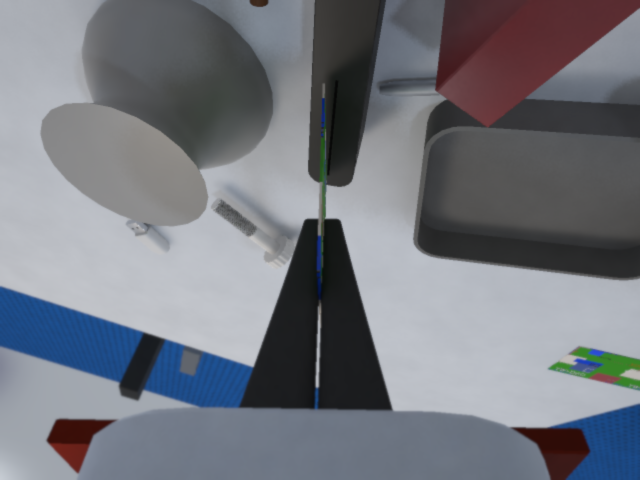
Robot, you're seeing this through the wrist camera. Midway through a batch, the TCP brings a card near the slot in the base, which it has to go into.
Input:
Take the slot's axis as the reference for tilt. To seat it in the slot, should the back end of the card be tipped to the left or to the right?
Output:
left

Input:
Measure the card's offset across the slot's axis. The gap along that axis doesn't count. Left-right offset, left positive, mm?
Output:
2.7 mm

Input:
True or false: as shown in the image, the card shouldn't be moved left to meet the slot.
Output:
True

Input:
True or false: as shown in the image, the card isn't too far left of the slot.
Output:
False

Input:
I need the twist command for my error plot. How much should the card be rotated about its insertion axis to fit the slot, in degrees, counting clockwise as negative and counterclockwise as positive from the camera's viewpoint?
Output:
-4°

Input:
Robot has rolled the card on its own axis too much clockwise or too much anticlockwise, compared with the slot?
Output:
anticlockwise

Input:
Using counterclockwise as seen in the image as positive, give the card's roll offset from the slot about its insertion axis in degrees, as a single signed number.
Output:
4
